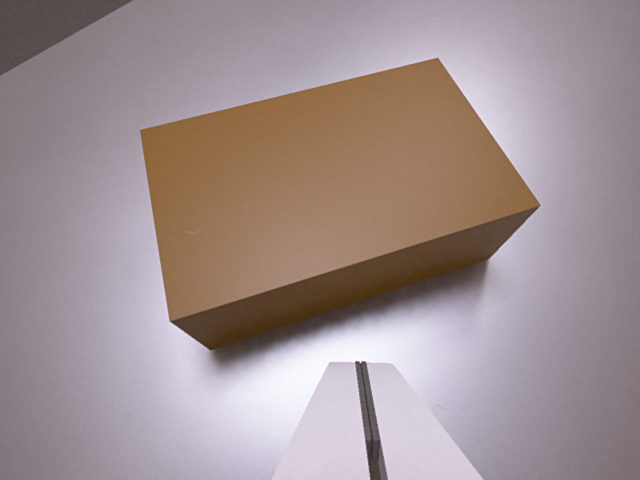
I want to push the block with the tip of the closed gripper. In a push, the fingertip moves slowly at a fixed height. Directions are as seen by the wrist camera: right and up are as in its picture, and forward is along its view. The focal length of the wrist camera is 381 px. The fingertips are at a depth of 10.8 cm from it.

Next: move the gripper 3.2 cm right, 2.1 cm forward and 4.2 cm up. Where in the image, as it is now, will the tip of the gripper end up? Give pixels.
[446, 224]

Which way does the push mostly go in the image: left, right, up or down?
up

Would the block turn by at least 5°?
Yes

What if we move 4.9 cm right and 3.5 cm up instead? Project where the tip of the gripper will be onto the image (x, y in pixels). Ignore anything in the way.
[532, 244]

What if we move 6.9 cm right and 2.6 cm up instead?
[601, 278]
